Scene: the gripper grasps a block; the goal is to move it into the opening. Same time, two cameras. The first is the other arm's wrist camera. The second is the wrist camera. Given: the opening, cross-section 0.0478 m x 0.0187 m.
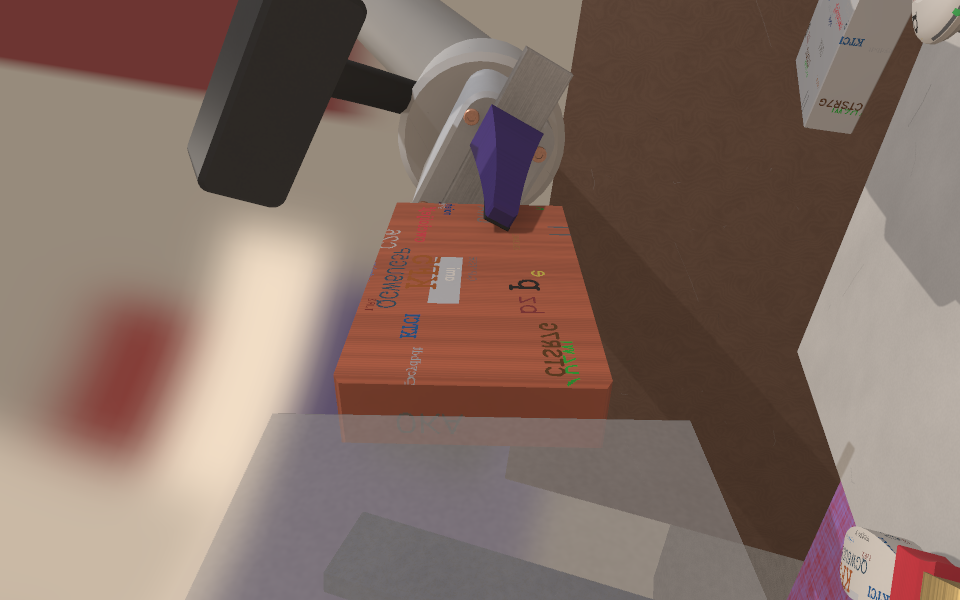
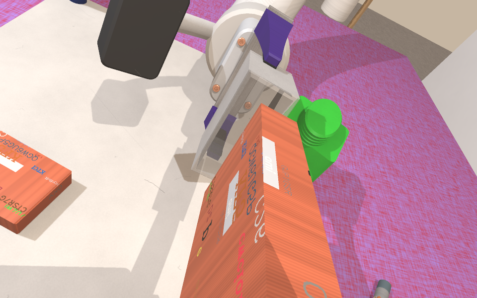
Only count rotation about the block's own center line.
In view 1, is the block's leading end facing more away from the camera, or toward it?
toward
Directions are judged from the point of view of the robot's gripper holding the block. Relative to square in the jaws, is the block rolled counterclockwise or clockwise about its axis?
clockwise
